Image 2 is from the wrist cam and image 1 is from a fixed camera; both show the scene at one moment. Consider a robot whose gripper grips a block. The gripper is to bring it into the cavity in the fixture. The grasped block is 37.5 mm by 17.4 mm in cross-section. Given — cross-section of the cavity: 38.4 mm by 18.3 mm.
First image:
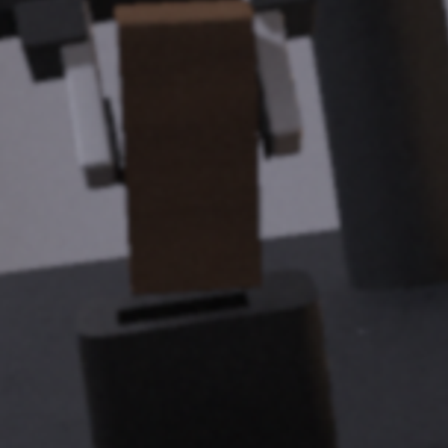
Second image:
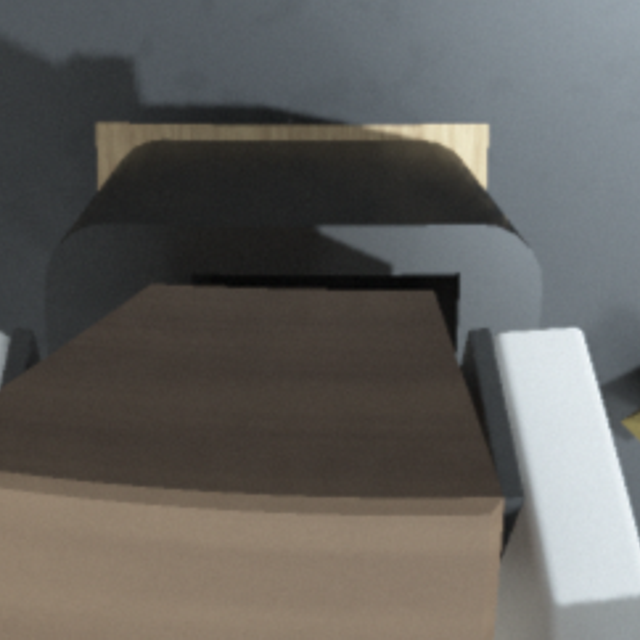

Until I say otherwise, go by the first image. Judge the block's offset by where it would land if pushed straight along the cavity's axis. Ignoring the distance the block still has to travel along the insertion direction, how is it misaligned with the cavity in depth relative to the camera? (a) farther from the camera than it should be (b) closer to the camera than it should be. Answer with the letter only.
b
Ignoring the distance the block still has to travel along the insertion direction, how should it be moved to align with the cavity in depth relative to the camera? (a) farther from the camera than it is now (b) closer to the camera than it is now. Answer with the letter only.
a
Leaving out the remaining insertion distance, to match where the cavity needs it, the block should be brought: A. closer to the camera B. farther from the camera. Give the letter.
B
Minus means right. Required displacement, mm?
5 mm
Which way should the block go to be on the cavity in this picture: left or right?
left
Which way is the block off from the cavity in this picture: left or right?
right
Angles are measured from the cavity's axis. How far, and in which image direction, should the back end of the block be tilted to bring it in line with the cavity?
5° to the left
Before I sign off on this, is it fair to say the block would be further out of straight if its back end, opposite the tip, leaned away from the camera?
No
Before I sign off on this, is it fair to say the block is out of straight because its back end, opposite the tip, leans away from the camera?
No
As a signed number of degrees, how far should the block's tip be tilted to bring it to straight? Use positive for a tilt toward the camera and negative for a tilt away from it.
+10°
